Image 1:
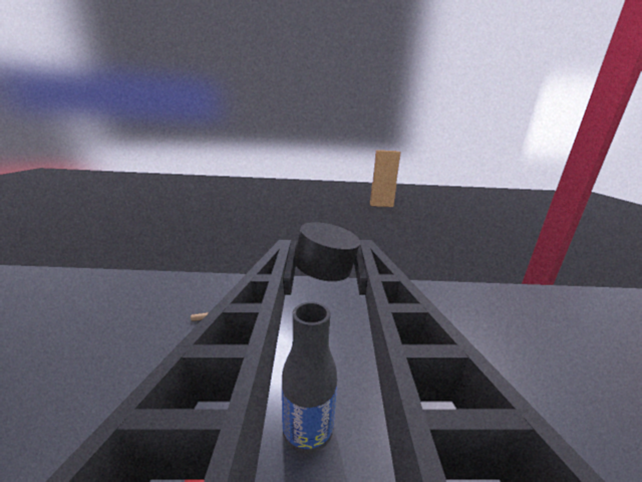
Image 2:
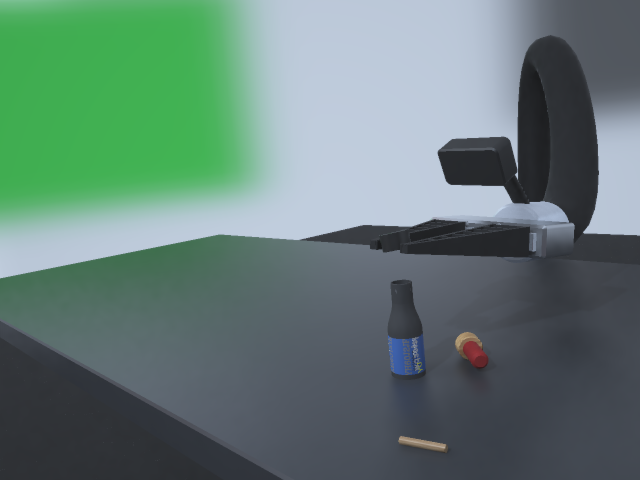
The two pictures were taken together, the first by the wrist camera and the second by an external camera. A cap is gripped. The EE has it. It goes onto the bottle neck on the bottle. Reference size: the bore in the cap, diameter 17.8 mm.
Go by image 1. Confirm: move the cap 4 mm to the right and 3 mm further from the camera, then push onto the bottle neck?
Not yet. That move goes the wrong way. Tilt the cap's back end 11 degrees to the left, pivoting on its bottom. Move the cap 4 mm to the left and 3 mm further from the camera. Then push it straight on.
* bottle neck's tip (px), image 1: x=311, y=312
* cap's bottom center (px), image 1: x=322, y=265
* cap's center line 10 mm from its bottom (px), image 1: x=328, y=242
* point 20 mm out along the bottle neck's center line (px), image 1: x=312, y=272
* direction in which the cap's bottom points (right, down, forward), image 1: [-0.23, 0.90, 0.38]
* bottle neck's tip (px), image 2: x=401, y=282
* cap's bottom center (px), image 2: x=397, y=249
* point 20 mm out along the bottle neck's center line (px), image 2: x=398, y=256
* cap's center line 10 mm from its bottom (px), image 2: x=394, y=236
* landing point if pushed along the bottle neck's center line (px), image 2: x=400, y=280
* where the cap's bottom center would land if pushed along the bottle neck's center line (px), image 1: x=320, y=317
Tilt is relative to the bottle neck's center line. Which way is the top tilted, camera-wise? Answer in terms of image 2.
Away from the camera.
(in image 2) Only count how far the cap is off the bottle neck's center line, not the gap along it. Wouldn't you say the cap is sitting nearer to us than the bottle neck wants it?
No
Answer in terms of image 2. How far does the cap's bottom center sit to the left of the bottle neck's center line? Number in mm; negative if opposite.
+1
